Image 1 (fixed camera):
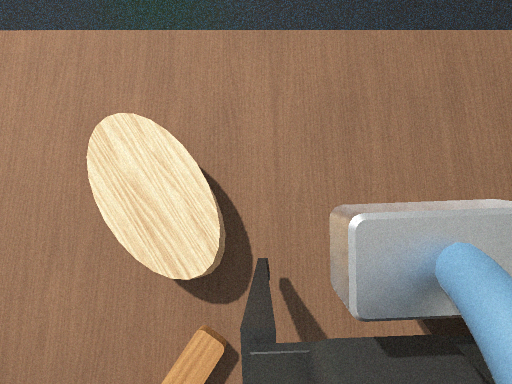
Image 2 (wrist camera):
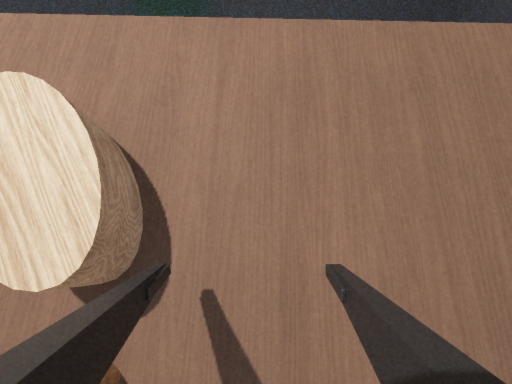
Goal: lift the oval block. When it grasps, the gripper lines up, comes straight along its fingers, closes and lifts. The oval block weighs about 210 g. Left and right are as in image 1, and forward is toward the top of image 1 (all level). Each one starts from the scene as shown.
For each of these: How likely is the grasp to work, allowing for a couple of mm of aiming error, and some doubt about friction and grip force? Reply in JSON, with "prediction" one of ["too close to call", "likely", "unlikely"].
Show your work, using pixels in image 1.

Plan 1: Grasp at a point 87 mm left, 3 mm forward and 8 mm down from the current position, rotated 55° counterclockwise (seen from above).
Open fingertips: (171, 302) and (232, 211)
Their height above the table: 24 mm
Way in: clear.
The fingers overlap it by 24 mm from their tips.
They meet a corner or a slope.
That's too steep for friction to hold.
Answer: {"prediction": "unlikely"}

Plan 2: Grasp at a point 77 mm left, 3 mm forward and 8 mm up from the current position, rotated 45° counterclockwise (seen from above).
Open fingertips: (173, 298) and (252, 212)
Their height above the table: 39 mm
Way in: clear.
The fingers overlap it by 6 mm from their tips.
They only catch its edge, so the first finger pushes it aside.
Answer: {"prediction": "unlikely"}
